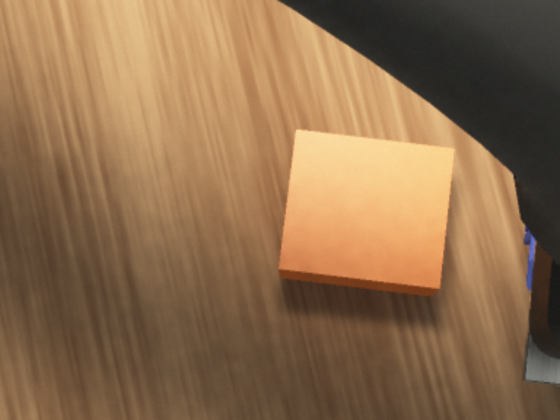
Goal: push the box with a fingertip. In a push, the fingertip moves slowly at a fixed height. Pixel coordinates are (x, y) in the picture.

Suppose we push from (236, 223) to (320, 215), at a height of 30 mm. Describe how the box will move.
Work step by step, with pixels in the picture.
In the picture, it goes mostly right.
The center of mass is at (365, 214). Projected to the push's height, it's at (366, 210).
The push's line passes through the center of mass.
Pushing right, through the center of mass, slides it with almost no turn.
Answer: It slides along with almost no turn.
